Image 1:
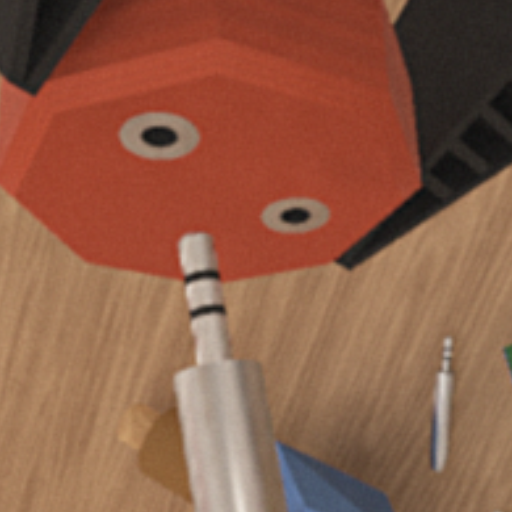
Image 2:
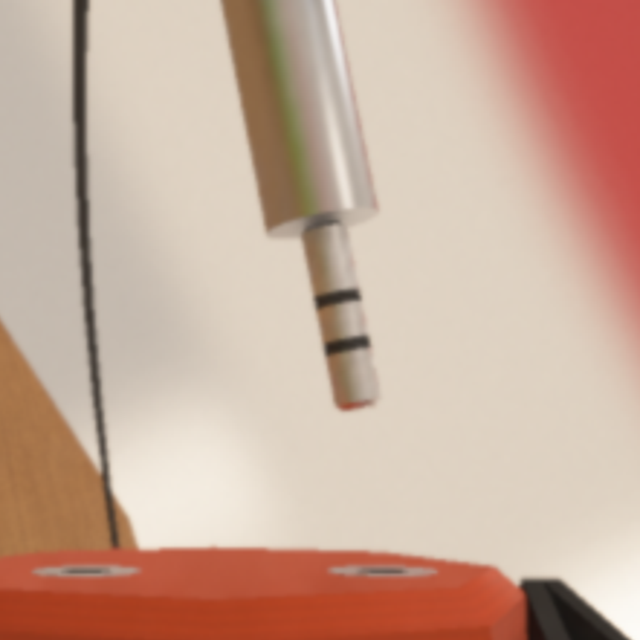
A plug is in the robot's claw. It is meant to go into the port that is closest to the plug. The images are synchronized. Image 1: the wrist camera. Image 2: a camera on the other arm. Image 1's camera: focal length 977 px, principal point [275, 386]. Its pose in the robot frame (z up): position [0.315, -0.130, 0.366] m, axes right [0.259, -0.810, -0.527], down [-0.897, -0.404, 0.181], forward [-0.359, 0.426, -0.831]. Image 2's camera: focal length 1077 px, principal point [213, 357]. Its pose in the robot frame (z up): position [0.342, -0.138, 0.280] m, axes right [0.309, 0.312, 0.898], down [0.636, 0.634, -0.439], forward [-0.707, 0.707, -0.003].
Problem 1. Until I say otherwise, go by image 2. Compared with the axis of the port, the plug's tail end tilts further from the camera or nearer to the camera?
Nearer
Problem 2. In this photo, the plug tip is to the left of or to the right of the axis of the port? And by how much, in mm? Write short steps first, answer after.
Tip at [359, 409], port at [382, 571]
Gap along the axis ≈ 12.0 mm
Pushed straight in, it lands at [361, 575]
Its miss has a component of 20.4 px to the left
Scale that way ≈ 13.73 px/mm
Offset = 20.4 / 13.73 = 1.5 mm
So: Left, 1.5 mm
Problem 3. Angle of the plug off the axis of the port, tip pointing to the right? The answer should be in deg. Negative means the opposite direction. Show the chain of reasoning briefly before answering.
Tip at [359, 409]
20 mm back along its center line: [306, 146]
If it were straight, that would be at [355, 143]
The difference has a component of 48.6 px to the left
At about 13.39 px/mm, that's 48.6 / 13.39 = 3.6 mm
Its tail end leans asin(3.6 / 20) = 10° that way, so its tip points to the right
So: 10
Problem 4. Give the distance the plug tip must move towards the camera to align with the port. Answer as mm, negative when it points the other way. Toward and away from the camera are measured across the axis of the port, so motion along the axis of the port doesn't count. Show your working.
Image 2: tip at [359, 409], port at [382, 571]
Image 1: tip at [195, 236], port at [159, 136]
Let g be the gap along the axis, d the offset away from image 2's camera, and s the offset to the right in image 2
s ≈ -1.5 mm
In image 2 it looks 11.7 mm out along the axis: 1.0 g + 0.09 d = 11.7
In image 1 it looks 3.5 mm across the axis (right is positive): -0.78 d - 0.62 s = 3.5
Solving: g = 12.0 mm, d = -3.3 mm
So: -3.3
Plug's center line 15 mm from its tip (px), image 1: [219, 382]
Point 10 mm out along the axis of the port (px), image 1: [159, 221]
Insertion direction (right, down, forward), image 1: [-0.04, -0.94, 0.35]
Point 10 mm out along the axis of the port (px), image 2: [380, 437]
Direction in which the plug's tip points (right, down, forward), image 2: [0.19, 0.98, -0.08]
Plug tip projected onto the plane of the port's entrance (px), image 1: [194, 132]
